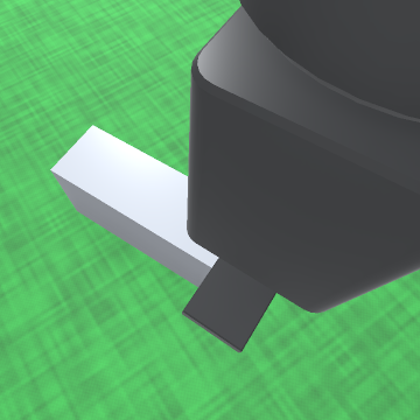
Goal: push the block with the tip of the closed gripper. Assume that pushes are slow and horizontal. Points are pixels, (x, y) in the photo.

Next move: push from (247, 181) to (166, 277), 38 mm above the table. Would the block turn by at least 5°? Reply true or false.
true
